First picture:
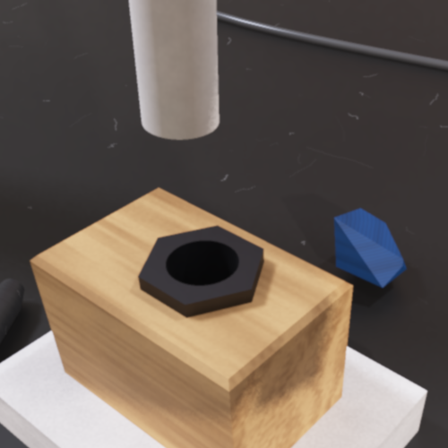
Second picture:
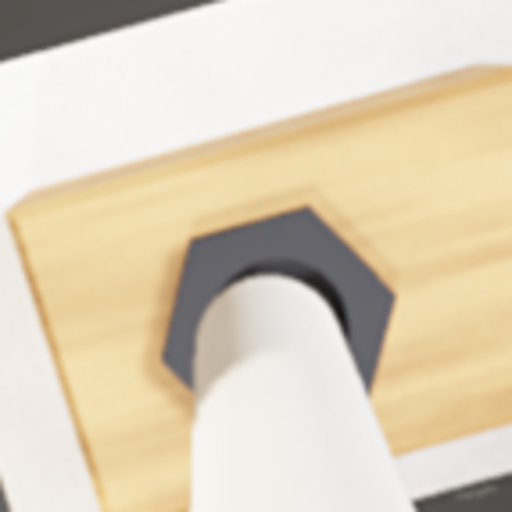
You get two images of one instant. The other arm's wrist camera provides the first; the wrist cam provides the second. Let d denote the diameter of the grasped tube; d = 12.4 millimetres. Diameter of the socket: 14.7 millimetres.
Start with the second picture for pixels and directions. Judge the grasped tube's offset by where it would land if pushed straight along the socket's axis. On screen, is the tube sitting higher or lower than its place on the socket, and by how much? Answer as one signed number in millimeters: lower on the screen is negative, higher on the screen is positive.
+3.1 mm
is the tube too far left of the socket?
yes
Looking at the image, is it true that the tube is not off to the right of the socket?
Yes
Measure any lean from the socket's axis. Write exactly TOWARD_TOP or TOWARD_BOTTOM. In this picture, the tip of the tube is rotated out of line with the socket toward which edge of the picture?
TOWARD_TOP
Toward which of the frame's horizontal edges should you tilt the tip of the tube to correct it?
Toward the bottom edge
